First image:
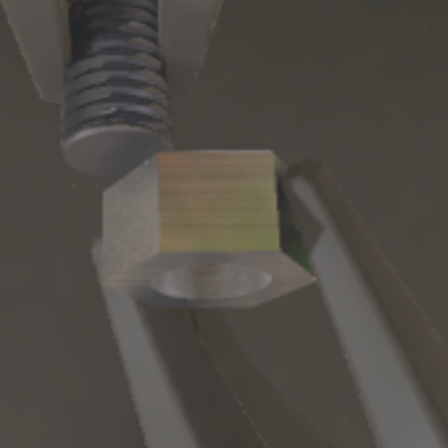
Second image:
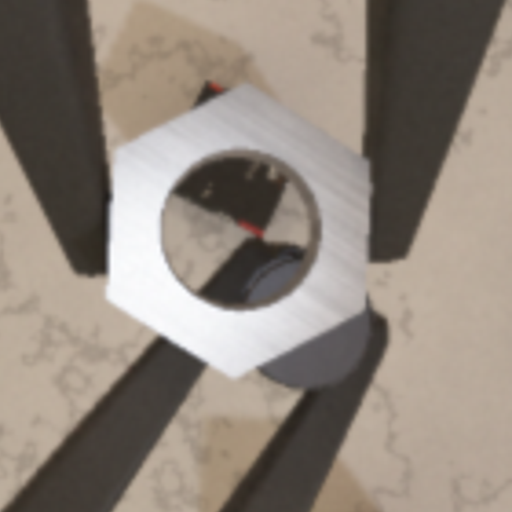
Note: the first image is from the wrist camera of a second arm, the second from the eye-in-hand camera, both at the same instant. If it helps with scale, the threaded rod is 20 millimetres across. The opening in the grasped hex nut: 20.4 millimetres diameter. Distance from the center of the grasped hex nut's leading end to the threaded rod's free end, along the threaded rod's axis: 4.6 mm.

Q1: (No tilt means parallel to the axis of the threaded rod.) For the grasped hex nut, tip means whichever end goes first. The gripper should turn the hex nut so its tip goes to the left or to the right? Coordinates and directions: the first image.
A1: So the tip goes to the left.

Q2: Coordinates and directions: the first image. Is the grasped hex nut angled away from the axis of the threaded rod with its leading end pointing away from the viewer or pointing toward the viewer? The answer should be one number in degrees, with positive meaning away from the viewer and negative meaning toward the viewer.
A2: -1.2

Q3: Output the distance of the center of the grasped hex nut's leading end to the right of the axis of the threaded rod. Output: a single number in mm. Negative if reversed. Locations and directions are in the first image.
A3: 15.3

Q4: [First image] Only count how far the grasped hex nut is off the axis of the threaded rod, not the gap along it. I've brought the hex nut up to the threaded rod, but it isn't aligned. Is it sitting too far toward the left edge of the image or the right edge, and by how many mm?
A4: The right edge, 15.3 mm

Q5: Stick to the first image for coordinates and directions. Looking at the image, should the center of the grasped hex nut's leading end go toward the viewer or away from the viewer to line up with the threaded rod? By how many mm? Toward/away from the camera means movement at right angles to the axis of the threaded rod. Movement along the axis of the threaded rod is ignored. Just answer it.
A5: Toward, 6.7 mm

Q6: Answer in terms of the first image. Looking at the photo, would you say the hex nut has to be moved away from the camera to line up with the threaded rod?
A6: No

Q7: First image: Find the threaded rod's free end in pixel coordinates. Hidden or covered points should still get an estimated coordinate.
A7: (117, 155)

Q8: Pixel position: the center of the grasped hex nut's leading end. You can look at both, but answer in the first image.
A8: (207, 190)

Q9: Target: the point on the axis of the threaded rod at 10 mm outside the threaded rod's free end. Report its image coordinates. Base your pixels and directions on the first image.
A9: (119, 208)

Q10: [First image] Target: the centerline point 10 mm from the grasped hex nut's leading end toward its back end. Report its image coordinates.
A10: (209, 243)

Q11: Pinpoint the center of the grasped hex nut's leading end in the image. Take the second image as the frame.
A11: (235, 230)

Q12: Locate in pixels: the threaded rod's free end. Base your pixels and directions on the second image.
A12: (306, 324)

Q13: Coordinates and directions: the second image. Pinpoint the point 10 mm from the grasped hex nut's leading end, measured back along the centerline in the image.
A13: (238, 230)

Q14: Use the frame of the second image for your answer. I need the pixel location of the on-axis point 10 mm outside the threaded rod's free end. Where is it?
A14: (310, 329)

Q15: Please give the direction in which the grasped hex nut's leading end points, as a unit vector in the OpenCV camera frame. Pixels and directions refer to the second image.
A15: [-0.05, -0.05, 1.00]

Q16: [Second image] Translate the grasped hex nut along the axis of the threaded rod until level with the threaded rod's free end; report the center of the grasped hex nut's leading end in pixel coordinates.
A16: (235, 230)

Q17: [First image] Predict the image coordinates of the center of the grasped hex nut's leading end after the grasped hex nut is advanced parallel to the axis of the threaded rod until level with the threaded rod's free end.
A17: (205, 166)

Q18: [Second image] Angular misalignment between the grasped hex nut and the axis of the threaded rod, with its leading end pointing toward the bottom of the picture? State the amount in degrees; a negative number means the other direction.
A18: 0.1
